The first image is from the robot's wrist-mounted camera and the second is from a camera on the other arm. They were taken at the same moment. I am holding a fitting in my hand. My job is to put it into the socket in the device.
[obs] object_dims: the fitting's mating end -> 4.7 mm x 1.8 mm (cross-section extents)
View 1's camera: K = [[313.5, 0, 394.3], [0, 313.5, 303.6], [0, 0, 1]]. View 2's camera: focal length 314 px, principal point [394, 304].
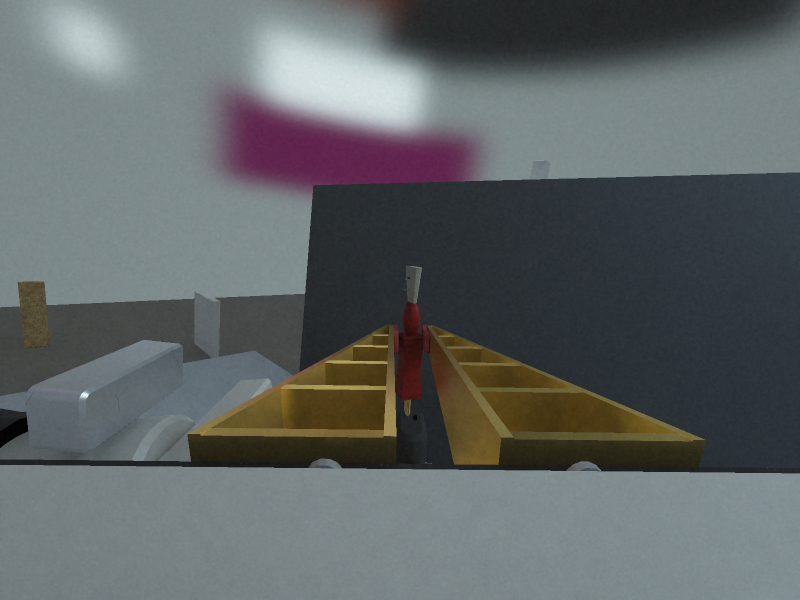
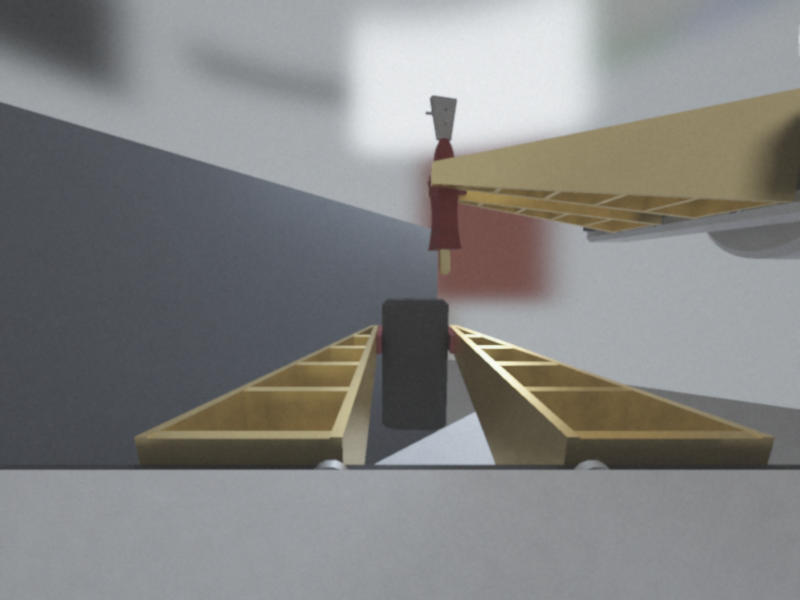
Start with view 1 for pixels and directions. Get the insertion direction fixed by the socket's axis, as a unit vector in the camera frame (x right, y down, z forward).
[-0.02, 0.98, 0.20]
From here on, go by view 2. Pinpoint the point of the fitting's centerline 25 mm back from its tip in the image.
[444, 212]
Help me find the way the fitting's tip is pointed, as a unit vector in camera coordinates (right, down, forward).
[0.02, 1.00, 0.09]
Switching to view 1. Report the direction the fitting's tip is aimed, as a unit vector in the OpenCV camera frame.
[-0.03, 0.98, 0.17]
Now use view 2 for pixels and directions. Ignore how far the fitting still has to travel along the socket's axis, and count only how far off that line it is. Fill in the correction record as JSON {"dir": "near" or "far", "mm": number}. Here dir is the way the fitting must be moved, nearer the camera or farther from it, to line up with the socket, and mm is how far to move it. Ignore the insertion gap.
{"dir": "far", "mm": 4}
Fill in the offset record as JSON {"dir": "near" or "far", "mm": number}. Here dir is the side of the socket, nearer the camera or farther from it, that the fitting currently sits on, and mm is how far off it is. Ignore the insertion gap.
{"dir": "near", "mm": 4}
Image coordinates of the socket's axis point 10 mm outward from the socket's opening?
[408, 275]
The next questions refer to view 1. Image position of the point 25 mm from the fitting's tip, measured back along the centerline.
[409, 363]
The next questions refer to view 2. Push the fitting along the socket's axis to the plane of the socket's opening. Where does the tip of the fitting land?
[444, 299]
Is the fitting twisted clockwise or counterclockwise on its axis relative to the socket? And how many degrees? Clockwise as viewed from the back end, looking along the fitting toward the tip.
18° counterclockwise
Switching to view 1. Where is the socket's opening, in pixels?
[414, 417]
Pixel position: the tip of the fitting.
[407, 414]
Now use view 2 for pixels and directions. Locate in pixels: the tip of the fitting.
[444, 274]
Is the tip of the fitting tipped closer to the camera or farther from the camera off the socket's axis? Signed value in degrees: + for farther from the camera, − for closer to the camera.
-1
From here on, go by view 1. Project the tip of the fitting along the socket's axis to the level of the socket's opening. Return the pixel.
[406, 434]
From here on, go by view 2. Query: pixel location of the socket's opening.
[408, 298]
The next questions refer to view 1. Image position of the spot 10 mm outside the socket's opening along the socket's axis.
[415, 399]
